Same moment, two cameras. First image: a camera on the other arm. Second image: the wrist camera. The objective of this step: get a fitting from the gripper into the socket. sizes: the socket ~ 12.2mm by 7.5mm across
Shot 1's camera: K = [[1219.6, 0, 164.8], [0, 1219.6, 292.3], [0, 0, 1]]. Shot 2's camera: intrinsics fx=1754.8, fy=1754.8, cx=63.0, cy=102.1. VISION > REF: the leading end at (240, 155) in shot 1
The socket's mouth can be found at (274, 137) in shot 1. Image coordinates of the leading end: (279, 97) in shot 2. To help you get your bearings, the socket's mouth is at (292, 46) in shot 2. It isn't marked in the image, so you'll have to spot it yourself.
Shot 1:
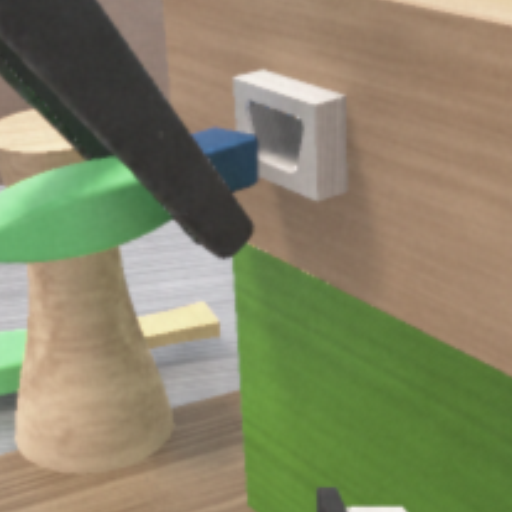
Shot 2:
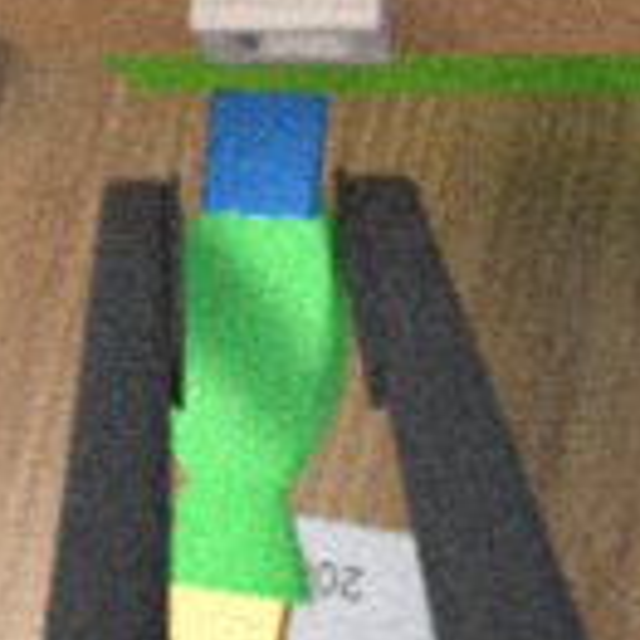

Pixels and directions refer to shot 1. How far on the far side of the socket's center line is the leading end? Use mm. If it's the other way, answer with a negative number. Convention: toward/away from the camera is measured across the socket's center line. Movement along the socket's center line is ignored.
1.9
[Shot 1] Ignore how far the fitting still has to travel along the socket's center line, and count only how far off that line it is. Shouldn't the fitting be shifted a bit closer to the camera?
Yes
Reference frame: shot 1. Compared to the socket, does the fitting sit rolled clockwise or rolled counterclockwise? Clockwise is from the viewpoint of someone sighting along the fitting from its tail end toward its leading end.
counterclockwise
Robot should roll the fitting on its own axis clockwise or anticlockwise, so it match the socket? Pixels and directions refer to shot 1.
clockwise
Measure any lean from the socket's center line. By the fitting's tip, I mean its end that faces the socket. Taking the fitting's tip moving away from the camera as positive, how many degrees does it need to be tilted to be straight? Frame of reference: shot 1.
5°
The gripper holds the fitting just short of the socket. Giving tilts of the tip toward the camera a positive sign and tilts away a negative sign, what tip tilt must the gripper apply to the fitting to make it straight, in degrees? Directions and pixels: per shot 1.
-5°
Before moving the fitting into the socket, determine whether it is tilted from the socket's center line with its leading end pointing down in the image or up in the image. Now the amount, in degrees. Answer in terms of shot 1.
up, 1 deg
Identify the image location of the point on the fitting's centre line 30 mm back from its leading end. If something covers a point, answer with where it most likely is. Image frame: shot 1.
(33, 222)
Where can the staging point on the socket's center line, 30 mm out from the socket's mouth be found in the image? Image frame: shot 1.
(76, 195)
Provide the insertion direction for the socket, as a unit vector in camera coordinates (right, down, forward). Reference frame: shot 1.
[0.84, -0.29, 0.45]
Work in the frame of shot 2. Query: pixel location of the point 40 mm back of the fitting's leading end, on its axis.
(234, 510)
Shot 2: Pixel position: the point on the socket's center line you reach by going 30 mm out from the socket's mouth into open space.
(279, 354)
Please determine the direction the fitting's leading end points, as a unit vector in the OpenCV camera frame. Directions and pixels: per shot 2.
[0.12, -0.98, 0.15]
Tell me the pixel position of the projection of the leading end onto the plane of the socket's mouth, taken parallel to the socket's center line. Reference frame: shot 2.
(281, 50)
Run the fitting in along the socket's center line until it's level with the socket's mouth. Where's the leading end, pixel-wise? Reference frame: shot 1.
(268, 147)
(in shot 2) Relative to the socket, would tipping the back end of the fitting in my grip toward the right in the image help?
Yes
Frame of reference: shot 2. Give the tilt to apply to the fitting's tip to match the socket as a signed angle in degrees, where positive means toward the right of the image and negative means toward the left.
-4°
